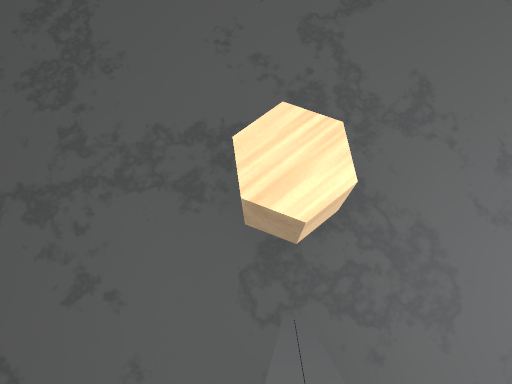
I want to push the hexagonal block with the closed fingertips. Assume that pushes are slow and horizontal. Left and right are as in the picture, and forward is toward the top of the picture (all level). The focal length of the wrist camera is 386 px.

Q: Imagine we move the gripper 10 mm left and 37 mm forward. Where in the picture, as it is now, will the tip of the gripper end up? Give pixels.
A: [259, 210]

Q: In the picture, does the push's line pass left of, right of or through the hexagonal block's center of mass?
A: Left of it

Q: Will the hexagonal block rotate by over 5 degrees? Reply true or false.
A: true

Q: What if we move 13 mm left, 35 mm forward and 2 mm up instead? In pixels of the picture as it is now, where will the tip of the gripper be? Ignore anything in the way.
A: [249, 214]

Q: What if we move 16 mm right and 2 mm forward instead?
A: [345, 323]
